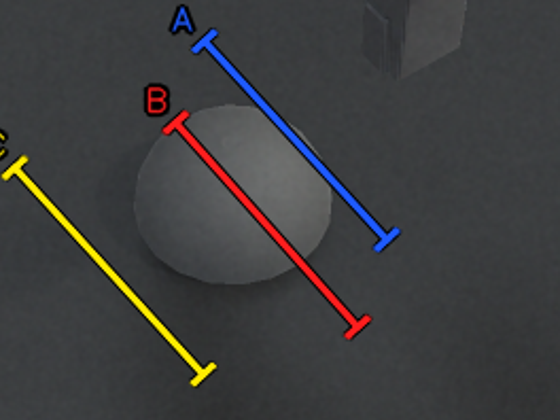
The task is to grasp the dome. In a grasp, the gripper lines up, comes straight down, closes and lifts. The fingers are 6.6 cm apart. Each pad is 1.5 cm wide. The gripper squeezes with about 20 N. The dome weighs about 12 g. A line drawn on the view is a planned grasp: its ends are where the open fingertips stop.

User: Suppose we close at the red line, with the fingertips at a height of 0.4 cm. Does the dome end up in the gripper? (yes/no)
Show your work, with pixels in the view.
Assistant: Open fingertips: (175, 122) and (357, 327)
Way in: clear.
The fingers overlap it by 1.7 cm from their tips.
Width at the pads: 4.0 cm
Once gripped, the pads press on it about 15° from head-on.
Weight: about 12 g
Center of mass: (232, 181), 0.1 cm horizontally from the middle of where it's gripped
The pads can hold that.
Answer: yes
